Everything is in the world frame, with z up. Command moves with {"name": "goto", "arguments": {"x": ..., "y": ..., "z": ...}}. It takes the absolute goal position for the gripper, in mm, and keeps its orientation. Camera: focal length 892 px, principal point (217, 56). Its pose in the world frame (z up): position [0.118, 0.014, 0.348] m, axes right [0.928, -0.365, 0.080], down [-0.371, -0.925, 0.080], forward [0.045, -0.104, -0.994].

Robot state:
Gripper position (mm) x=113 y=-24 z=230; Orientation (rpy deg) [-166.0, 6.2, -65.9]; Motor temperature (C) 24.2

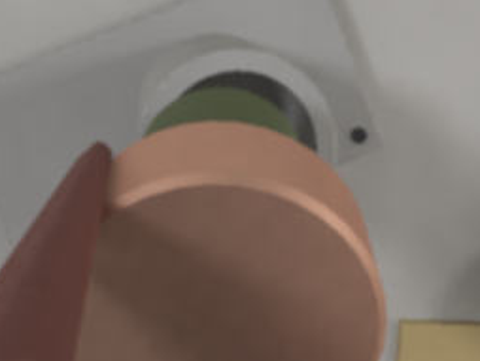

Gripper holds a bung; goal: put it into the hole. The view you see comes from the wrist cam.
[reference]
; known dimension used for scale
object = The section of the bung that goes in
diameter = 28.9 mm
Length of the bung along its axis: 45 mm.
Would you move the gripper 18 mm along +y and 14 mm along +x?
{"name": "goto", "arguments": {"x": 127, "y": -6, "z": 230}}
